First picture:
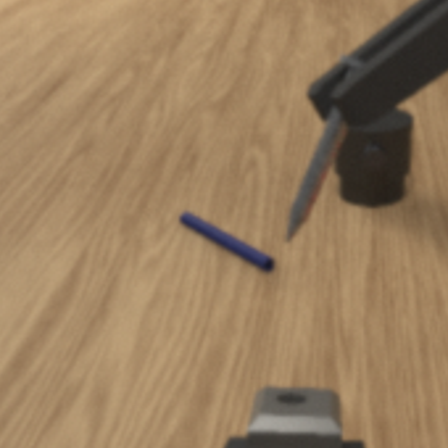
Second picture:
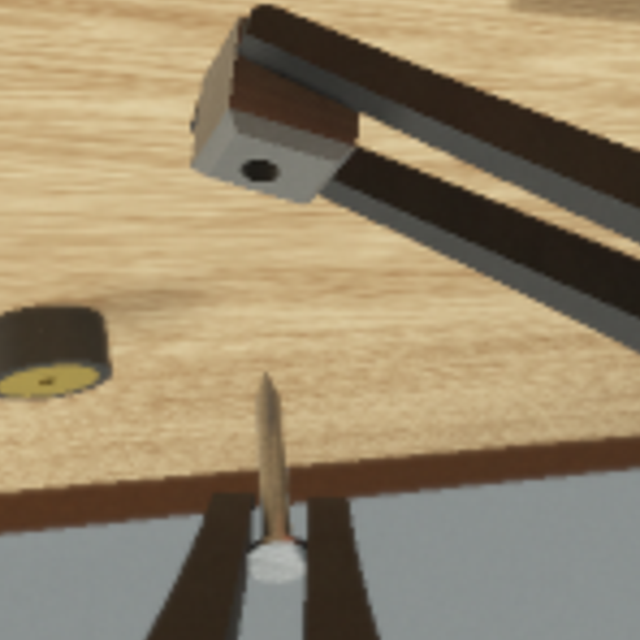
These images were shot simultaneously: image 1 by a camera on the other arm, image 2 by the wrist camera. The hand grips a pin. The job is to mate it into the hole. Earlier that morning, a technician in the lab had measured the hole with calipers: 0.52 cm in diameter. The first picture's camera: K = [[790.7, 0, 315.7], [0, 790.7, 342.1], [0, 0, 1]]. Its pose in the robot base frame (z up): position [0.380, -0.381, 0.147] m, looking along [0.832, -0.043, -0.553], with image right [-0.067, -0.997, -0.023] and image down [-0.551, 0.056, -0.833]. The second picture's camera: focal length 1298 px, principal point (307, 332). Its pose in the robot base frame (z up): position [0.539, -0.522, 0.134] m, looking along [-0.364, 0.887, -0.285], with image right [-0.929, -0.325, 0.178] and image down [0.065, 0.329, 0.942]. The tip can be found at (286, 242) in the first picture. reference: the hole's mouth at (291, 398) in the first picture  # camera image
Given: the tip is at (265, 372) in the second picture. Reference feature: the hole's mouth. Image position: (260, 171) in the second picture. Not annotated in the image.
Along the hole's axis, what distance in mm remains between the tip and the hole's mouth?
26.5 mm

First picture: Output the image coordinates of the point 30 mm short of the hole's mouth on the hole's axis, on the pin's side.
(296, 216)

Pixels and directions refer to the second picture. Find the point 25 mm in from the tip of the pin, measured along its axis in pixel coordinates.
(277, 541)

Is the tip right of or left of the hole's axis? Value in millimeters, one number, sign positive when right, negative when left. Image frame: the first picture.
-1.3

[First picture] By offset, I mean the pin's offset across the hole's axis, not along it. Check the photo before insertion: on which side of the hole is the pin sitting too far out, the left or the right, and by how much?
The left, 1.3 mm

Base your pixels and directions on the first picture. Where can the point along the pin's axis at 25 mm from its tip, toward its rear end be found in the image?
(355, 82)

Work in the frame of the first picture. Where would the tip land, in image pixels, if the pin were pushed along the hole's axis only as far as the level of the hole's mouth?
(283, 406)

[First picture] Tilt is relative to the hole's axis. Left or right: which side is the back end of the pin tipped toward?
Right

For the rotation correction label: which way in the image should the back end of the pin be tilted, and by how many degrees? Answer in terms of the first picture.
Left, 21.7°

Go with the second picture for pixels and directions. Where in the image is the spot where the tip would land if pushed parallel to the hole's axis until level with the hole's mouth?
(283, 183)

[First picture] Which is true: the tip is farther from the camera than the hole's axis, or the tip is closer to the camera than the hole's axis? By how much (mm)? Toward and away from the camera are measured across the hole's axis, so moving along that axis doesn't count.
Closer, 3.7 mm

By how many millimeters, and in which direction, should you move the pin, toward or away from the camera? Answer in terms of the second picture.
2.3 mm toward the camera

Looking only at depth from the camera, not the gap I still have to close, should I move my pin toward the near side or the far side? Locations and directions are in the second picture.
Toward the near side.

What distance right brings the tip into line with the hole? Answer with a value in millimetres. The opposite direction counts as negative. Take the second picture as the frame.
-3.1
